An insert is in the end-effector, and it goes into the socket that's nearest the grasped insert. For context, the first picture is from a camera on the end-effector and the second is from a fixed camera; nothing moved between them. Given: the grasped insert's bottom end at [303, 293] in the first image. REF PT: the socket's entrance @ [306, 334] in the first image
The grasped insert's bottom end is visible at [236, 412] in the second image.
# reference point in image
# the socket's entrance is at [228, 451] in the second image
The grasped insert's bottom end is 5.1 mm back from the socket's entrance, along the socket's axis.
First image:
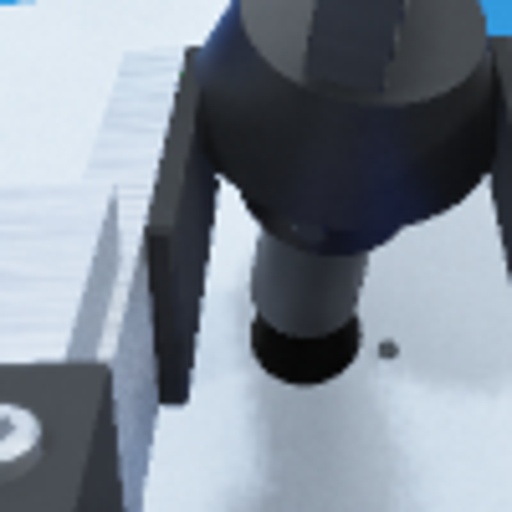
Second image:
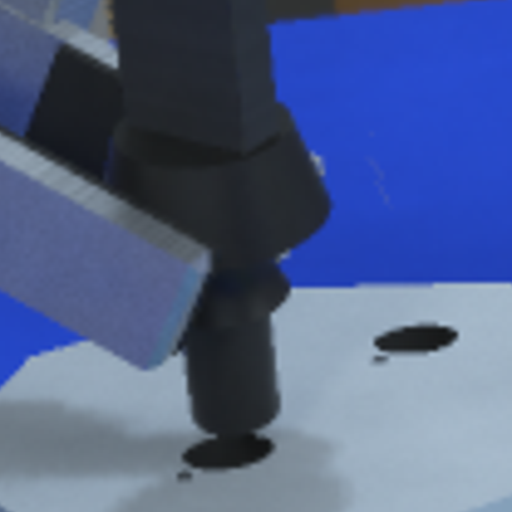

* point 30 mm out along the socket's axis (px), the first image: [291, 161]
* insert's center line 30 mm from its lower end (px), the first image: [348, 85]
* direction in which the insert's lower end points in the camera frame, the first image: [-0.15, 0.72, 0.68]
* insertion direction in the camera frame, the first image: [0.02, 0.66, 0.75]
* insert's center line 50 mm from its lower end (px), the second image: [192, 38]
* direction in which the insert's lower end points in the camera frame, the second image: [0.08, 0.90, 0.44]
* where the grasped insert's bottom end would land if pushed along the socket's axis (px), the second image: [241, 452]
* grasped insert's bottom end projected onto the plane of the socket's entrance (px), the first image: [305, 319]
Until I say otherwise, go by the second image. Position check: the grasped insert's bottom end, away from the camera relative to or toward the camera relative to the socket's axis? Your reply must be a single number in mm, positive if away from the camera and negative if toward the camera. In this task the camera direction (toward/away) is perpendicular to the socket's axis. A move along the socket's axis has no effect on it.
-0.7
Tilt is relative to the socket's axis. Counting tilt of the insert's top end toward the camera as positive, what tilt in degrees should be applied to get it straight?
-11°
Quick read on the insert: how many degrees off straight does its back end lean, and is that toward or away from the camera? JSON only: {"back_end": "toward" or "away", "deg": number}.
{"back_end": "toward", "deg": 11}
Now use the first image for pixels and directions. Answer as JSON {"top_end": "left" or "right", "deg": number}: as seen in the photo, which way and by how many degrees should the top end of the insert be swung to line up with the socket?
{"top_end": "left", "deg": 10}
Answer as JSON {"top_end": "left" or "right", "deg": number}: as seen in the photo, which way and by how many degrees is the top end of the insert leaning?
{"top_end": "right", "deg": 10}
